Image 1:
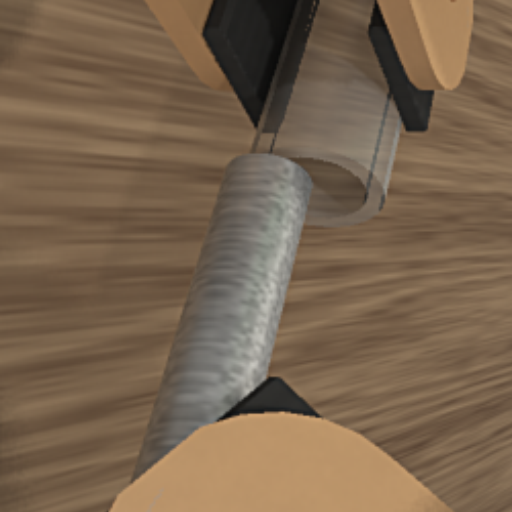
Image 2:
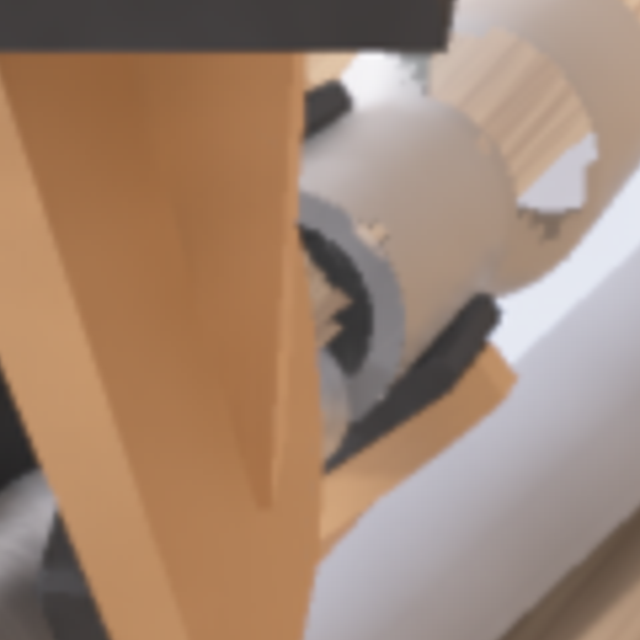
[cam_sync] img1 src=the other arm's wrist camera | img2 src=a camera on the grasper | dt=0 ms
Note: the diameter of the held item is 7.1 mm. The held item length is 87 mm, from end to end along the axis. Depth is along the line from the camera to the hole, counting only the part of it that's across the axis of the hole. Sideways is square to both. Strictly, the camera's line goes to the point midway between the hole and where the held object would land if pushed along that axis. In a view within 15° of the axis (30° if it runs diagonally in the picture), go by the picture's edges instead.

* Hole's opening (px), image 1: (315,188)
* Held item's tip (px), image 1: (269,178)
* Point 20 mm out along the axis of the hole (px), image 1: (259,395)
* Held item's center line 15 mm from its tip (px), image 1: (227,331)
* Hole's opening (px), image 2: (278,315)
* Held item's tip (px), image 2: (275,400)
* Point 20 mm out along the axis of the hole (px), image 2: (169,406)
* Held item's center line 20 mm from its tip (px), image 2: (157,495)
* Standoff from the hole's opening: 1 mm
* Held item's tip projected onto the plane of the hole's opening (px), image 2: (278,397)
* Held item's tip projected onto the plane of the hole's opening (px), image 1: (271,172)
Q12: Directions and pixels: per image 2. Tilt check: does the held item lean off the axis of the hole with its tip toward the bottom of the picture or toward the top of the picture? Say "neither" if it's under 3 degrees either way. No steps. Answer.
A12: neither
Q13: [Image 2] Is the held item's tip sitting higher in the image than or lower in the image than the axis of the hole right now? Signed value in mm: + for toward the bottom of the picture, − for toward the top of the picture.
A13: 4
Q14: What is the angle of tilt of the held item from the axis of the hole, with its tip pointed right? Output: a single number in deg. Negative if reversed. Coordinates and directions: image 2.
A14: 1
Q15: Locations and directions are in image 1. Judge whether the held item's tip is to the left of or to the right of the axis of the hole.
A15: Left
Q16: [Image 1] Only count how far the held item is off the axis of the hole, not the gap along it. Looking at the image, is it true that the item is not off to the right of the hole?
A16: Yes
